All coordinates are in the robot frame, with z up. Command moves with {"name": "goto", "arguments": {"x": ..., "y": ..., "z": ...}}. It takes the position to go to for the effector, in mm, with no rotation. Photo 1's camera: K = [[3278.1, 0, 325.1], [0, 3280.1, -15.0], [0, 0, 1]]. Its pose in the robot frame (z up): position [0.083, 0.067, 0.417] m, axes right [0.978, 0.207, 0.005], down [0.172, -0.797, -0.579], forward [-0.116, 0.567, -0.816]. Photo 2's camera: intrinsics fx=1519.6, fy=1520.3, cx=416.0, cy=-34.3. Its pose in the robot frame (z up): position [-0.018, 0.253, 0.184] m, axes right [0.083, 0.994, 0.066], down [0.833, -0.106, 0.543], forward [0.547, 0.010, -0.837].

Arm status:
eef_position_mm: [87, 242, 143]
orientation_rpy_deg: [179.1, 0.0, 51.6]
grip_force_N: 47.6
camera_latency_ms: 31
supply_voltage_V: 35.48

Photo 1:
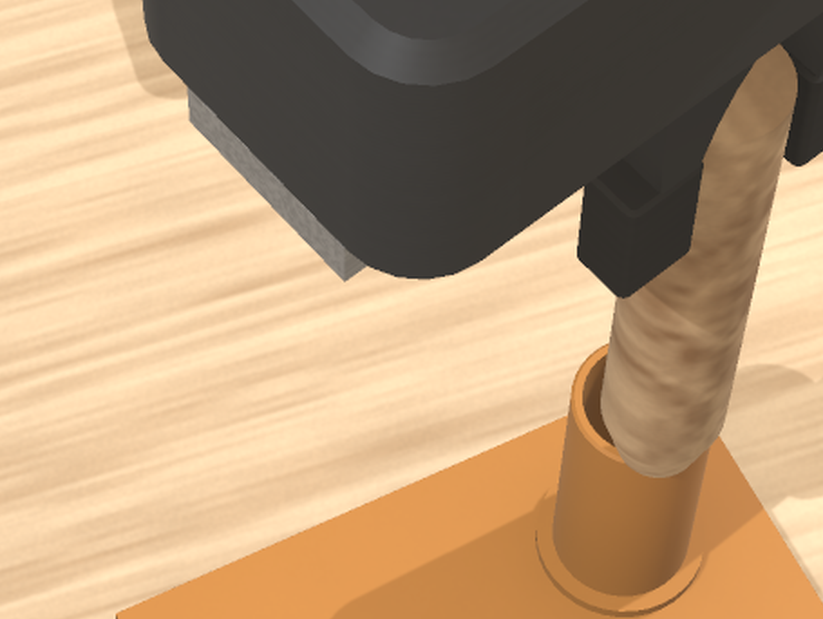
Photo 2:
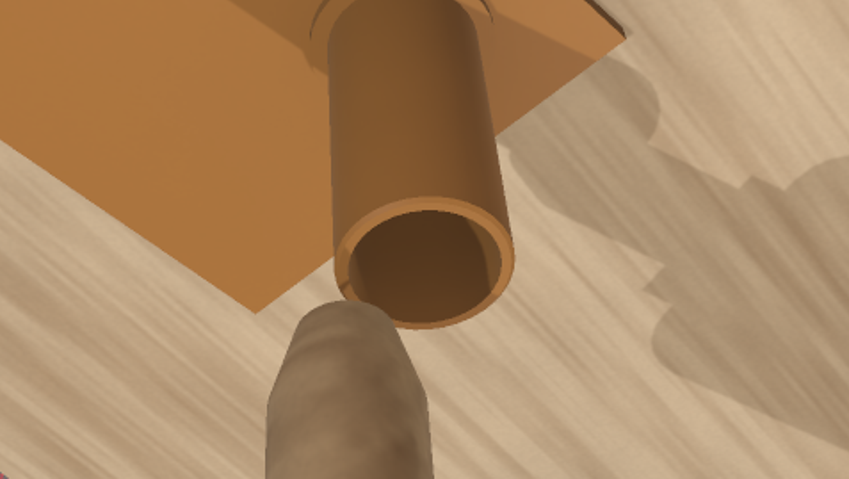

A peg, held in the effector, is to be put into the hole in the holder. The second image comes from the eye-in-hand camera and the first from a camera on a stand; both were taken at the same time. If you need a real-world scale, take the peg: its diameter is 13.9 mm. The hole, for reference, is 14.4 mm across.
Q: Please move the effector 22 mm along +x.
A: {"name": "goto", "arguments": {"x": 109, "y": 242, "z": 143}}
